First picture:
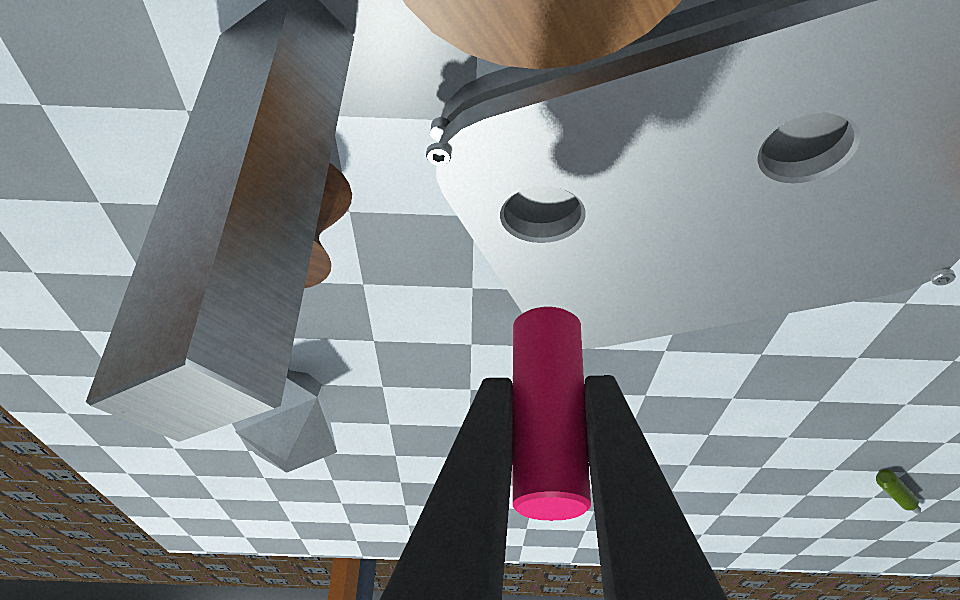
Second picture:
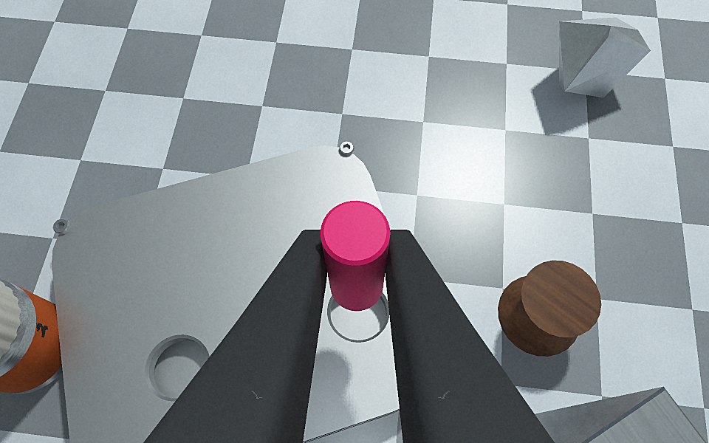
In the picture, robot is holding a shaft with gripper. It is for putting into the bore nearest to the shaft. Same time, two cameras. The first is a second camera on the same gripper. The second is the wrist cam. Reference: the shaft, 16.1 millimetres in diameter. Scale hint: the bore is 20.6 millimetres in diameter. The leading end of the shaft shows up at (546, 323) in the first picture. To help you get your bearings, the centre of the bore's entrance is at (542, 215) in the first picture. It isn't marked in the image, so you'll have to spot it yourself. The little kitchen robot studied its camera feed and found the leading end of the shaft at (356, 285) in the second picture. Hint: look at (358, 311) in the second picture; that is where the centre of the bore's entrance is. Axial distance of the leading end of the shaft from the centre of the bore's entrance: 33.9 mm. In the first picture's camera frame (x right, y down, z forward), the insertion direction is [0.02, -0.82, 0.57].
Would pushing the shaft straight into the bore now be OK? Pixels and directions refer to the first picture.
Yes. It's lined up and straight, so push it straight in.
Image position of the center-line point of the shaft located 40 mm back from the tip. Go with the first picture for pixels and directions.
(551, 485)
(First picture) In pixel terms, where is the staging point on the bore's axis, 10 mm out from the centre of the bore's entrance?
(543, 245)
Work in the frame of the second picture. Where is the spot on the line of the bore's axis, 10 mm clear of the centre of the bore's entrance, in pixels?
(358, 304)
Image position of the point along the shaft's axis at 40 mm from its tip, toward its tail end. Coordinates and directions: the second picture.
(355, 238)
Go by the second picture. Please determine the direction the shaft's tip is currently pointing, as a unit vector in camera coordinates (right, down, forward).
[0.00, 0.39, 0.92]
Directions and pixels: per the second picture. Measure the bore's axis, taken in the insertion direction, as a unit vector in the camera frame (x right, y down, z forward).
[0.00, 0.39, 0.92]
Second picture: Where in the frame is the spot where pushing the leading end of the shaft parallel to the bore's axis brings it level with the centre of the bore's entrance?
(357, 311)
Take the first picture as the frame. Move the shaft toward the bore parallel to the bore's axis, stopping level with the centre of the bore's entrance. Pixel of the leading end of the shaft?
(543, 215)
